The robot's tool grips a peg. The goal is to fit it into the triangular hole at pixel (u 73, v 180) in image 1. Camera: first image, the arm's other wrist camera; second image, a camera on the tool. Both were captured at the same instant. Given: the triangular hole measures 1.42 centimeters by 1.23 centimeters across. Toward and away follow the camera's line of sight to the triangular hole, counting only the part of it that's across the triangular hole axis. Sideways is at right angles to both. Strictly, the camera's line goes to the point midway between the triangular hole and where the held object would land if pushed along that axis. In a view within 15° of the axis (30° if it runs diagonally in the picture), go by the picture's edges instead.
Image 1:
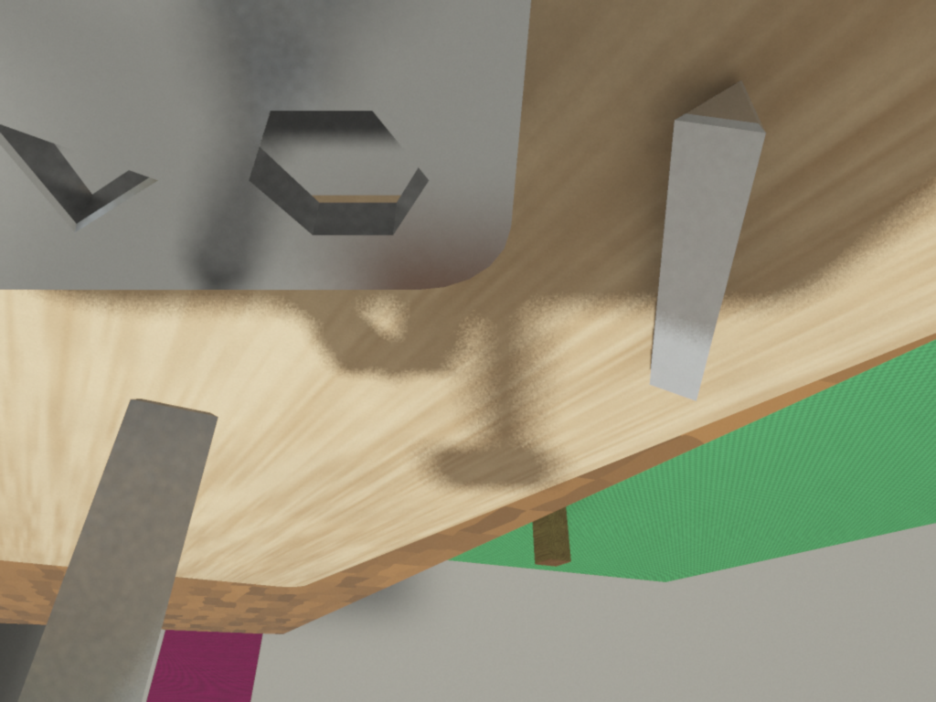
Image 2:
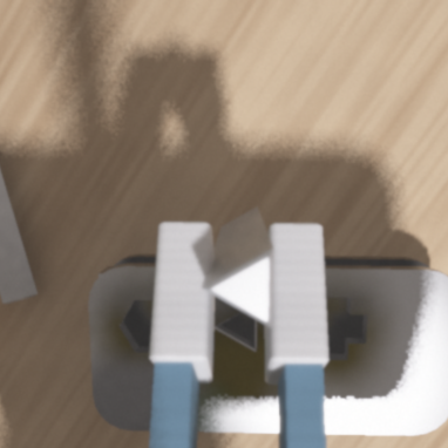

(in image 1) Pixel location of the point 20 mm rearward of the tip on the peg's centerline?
x=129, y=555
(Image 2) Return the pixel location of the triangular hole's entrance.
x=242, y=327
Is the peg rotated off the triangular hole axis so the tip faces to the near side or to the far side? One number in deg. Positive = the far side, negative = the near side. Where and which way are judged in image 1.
0
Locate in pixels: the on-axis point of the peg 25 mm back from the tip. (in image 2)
x=245, y=238
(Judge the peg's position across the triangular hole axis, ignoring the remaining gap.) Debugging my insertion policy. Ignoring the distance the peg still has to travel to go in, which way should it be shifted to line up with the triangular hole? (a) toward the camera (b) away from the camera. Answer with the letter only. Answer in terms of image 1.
a
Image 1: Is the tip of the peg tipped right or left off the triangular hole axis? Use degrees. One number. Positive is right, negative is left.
0
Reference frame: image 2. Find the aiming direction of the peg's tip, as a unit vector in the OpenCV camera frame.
[0.01, -0.21, 0.98]
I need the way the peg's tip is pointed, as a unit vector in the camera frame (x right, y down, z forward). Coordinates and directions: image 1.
[0.00, -0.84, 0.54]
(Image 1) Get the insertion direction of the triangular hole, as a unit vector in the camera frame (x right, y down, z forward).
[0.00, -0.84, 0.54]
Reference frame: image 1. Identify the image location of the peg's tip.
x=174, y=412
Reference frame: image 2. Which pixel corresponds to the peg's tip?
x=245, y=226
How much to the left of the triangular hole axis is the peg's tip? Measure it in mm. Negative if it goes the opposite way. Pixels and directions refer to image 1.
-19.6
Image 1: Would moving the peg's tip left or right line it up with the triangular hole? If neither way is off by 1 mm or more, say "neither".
Left
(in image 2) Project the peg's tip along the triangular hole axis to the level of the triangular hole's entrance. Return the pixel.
x=244, y=222
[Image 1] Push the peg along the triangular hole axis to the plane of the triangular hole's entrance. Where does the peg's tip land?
x=196, y=343
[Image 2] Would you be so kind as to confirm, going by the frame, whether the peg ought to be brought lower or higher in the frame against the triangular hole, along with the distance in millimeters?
Lower, 33.1 mm
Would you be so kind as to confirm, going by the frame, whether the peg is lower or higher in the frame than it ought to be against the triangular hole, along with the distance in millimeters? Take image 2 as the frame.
Higher, 33.1 mm
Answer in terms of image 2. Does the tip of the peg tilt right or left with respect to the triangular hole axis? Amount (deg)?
0 degrees
